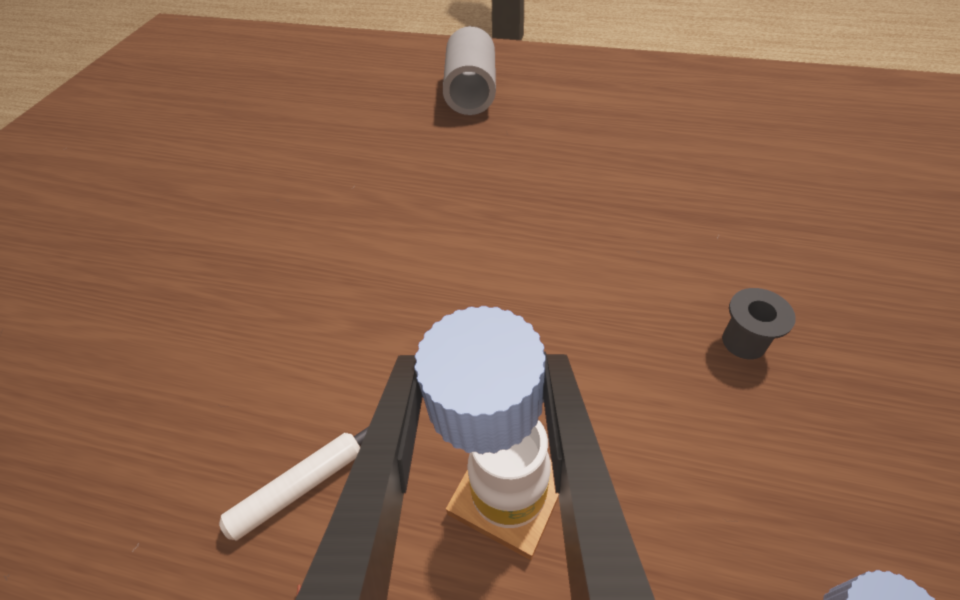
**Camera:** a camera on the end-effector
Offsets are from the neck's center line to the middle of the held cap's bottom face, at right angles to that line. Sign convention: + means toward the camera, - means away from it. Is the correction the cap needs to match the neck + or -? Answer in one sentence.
The correction is -.
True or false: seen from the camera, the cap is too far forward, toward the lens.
True
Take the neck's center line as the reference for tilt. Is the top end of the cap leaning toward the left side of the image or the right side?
Left side
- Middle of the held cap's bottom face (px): (484, 399)
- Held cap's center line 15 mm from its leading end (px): (481, 368)
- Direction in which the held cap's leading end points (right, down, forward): [0.07, 0.64, 0.76]
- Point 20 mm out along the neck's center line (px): (508, 412)
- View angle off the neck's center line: 24°
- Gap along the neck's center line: 40.4 mm
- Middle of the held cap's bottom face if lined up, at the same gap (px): (508, 377)
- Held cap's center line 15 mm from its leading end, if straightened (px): (482, 369)
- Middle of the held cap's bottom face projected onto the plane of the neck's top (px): (489, 460)
